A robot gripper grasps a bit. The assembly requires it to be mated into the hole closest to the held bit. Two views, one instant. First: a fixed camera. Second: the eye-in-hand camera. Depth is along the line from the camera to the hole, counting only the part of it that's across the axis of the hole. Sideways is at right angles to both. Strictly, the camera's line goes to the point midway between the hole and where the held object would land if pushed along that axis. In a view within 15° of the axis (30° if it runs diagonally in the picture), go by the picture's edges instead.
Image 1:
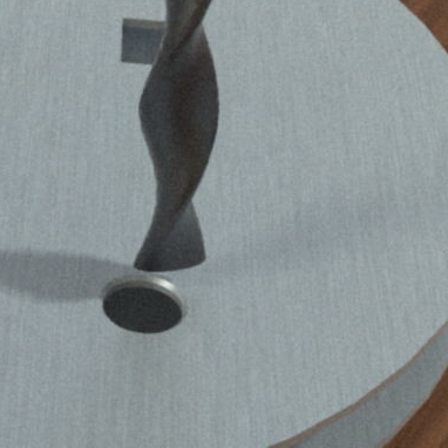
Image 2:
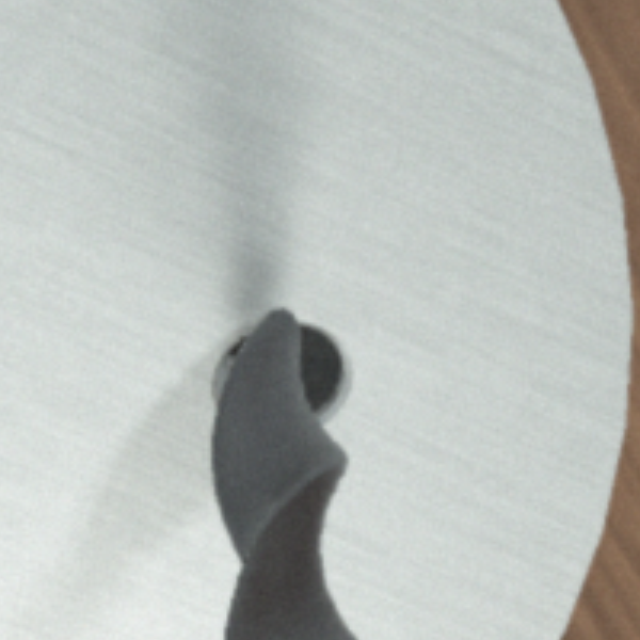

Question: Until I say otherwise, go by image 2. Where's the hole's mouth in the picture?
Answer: [282, 382]

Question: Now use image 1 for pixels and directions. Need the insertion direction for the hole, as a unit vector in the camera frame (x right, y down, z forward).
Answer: [-0.04, 0.84, 0.54]

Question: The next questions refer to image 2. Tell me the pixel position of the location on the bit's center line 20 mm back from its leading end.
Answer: [280, 473]

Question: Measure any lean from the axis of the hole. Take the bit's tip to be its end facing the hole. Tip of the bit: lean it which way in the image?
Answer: Left

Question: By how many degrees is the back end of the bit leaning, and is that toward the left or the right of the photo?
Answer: 6°, toward the left.

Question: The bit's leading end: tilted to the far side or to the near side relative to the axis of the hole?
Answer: far side

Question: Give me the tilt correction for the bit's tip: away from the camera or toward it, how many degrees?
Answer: Toward the camera, 3°

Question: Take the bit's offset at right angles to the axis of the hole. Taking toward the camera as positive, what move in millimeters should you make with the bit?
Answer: -6.1 mm

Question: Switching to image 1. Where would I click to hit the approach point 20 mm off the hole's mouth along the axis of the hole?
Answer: [155, 205]

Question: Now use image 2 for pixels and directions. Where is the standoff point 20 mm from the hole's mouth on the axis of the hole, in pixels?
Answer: [319, 492]

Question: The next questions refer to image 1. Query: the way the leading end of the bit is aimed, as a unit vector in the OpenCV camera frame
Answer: [0.00, 0.90, 0.44]

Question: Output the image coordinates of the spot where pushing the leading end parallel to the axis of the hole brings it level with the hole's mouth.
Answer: [166, 286]

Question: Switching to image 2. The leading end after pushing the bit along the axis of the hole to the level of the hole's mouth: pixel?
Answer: [261, 335]

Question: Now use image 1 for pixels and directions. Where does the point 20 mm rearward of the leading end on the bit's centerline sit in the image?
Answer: [176, 153]

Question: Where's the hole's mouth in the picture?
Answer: [143, 303]

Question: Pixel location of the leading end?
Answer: [169, 261]

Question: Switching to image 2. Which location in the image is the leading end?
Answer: [269, 361]

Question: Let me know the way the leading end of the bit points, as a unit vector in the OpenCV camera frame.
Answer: [0.11, -0.52, 0.85]
